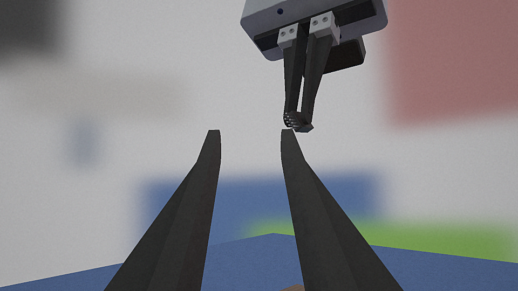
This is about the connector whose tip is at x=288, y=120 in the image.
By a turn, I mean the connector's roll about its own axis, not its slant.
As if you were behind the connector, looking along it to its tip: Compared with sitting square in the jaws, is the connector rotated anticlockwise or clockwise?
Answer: clockwise

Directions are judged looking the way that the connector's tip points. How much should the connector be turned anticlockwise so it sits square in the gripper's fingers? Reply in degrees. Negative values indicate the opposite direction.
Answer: 27

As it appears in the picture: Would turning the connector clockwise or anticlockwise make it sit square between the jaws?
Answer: clockwise

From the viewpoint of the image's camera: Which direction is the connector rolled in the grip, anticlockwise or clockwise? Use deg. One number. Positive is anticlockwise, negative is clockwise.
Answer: 27
